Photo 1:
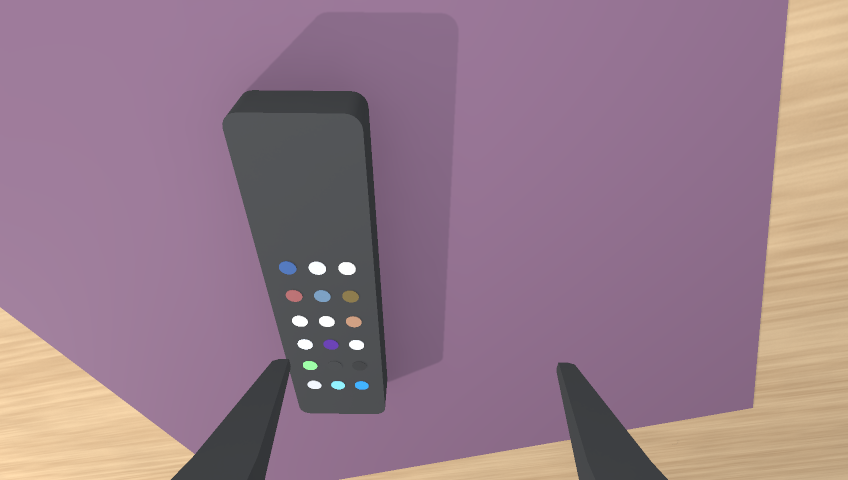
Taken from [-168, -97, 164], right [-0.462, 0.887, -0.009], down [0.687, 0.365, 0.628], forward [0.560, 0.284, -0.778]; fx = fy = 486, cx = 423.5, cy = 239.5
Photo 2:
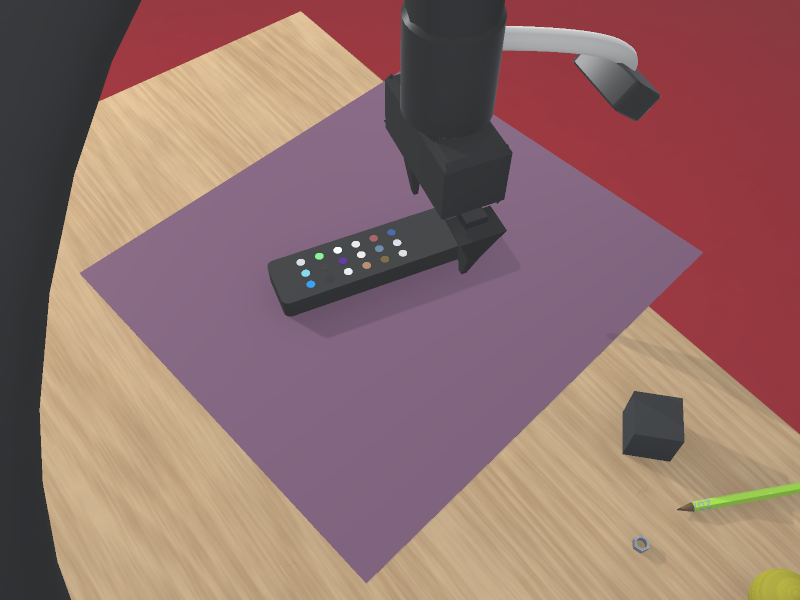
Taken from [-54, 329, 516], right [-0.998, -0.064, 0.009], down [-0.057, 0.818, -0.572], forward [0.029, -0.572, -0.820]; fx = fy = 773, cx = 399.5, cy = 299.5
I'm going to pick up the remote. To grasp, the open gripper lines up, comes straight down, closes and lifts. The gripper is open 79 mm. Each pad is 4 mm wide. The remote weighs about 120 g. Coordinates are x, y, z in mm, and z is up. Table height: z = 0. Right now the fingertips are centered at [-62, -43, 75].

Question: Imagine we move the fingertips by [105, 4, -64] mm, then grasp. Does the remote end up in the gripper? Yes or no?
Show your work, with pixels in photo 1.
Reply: Open fingertips: [262, 374] and [413, 376]
Their height above the table: 11 mm
Way in: clear.
The fingers overlap it by 8 mm from their tips.
Width at the pads: 45 mm
Once gripped, the pads press on it head-on.
Weight: about 120 g
Center of mass: [327, 287], 62 mm horizontally from the middle of where it's gripped
The pads can hold that.
Answer: Yes
